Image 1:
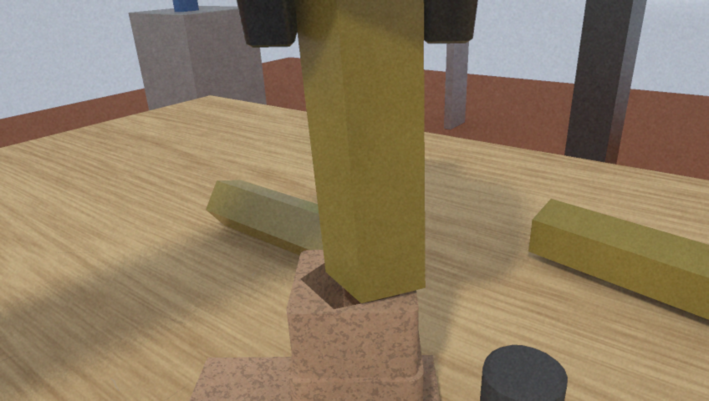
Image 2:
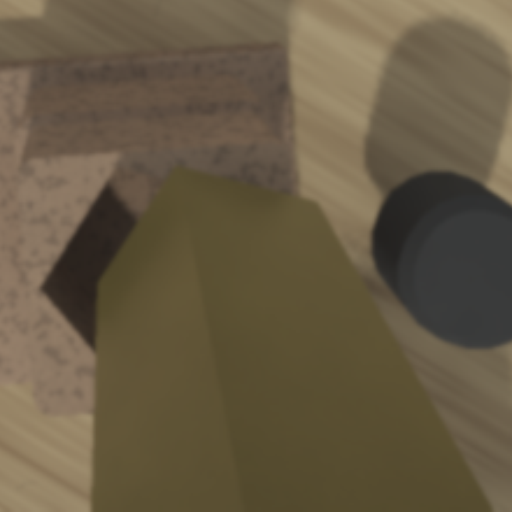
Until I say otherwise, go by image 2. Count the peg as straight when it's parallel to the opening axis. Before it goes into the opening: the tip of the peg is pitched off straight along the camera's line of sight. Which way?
Toward the lens
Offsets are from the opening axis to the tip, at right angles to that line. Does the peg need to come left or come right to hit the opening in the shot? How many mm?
Left, 8.8 mm
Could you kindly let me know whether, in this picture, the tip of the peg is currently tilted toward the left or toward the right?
The tip is tilted toward the right.
